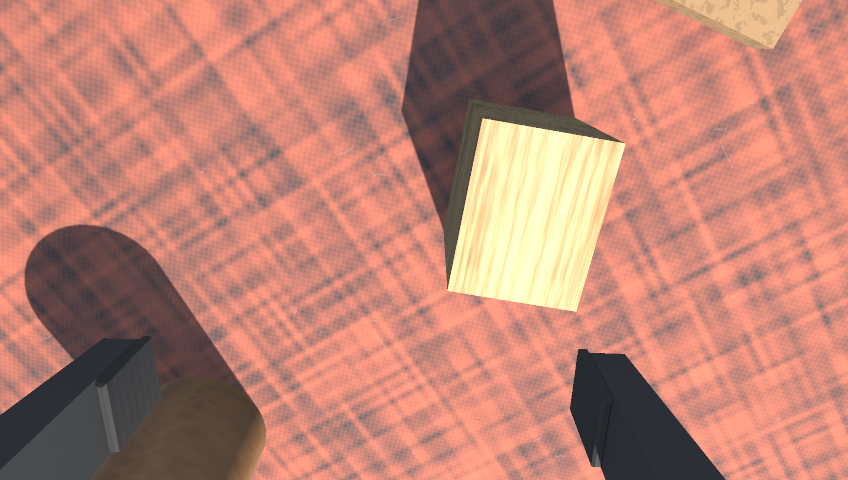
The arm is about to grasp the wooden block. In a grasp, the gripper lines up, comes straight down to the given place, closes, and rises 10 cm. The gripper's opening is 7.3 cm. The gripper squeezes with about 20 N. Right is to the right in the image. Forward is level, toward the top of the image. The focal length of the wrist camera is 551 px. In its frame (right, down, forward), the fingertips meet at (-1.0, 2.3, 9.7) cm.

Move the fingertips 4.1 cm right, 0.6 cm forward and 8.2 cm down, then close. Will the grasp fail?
No.

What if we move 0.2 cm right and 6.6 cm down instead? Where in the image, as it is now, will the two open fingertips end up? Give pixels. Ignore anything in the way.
(273, 240) and (525, 247)
